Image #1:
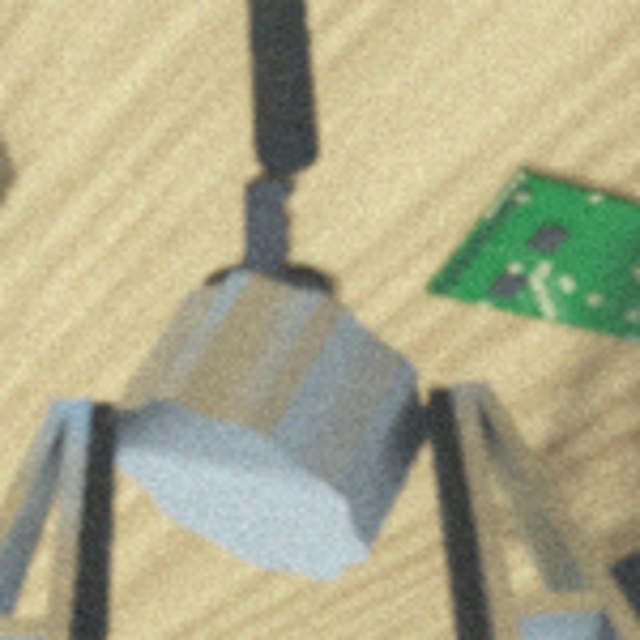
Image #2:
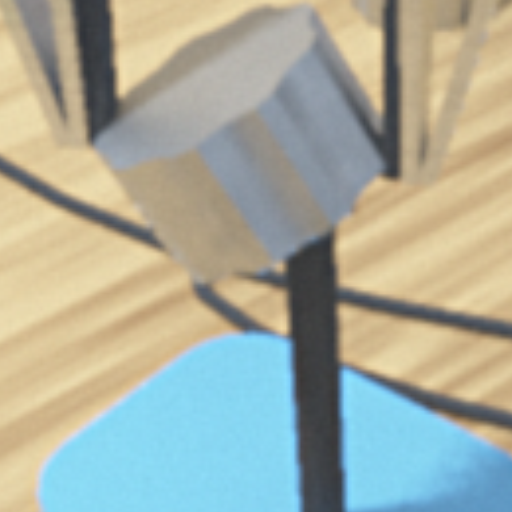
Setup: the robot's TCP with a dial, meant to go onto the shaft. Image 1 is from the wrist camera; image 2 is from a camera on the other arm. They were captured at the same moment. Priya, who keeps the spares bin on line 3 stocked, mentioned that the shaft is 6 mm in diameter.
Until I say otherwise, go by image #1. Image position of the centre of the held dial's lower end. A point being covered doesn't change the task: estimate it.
[306, 367]
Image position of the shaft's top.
[287, 153]
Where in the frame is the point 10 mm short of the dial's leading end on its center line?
[255, 454]
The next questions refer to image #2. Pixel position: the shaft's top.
[309, 231]
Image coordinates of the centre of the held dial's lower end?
[283, 199]
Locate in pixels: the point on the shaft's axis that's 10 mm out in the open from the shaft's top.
[305, 152]
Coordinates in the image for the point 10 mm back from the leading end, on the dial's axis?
[229, 119]
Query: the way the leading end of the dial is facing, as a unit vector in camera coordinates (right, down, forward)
[0.48, 0.65, 0.59]
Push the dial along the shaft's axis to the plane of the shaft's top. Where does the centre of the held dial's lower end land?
[289, 308]
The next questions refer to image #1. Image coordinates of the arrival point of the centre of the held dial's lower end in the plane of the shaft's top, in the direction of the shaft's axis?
[299, 249]
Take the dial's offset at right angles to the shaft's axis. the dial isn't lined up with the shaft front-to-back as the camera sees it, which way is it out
back, away from the camera
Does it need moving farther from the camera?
No.
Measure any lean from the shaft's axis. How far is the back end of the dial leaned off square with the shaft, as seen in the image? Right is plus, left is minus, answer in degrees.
-29°
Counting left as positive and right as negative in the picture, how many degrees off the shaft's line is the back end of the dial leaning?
29°
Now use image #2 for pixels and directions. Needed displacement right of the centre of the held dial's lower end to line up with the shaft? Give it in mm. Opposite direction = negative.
2.5
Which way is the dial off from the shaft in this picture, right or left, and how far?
Left, 2.5 mm
